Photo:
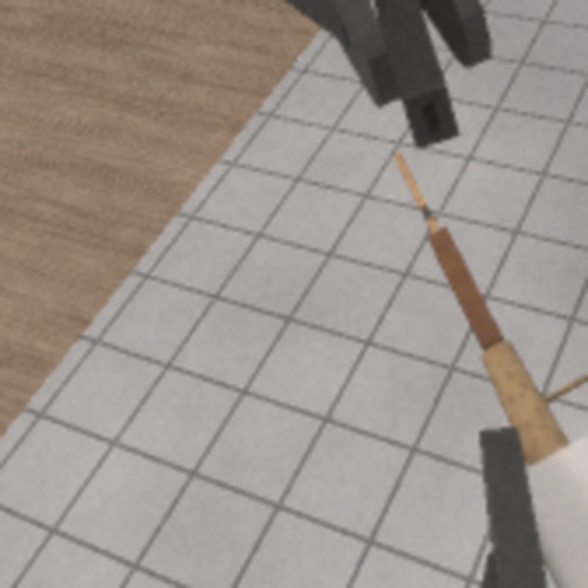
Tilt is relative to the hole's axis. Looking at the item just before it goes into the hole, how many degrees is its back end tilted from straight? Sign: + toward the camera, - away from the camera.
-19°

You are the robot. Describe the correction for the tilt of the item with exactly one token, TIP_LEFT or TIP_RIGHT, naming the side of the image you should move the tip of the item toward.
TIP_RIGHT

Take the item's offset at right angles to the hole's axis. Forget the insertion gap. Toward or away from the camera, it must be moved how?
Away from the camera

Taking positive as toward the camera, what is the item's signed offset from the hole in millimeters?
+2.9 mm

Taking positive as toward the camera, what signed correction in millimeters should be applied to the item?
-2.9 mm

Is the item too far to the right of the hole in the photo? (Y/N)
N
